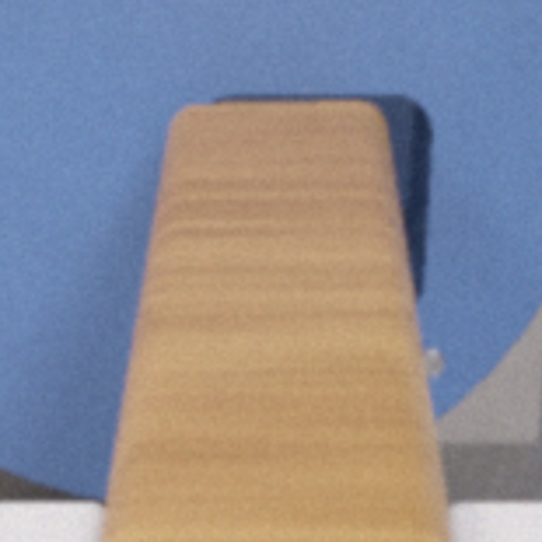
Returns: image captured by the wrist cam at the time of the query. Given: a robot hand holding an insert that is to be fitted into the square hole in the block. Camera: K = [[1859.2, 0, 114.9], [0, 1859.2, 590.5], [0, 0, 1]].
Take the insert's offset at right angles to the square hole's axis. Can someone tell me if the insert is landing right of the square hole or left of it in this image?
It's landing left of it.
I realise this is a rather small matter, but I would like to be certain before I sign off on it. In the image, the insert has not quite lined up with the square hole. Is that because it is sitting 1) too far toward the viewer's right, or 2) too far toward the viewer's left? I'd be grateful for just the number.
2
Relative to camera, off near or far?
Near
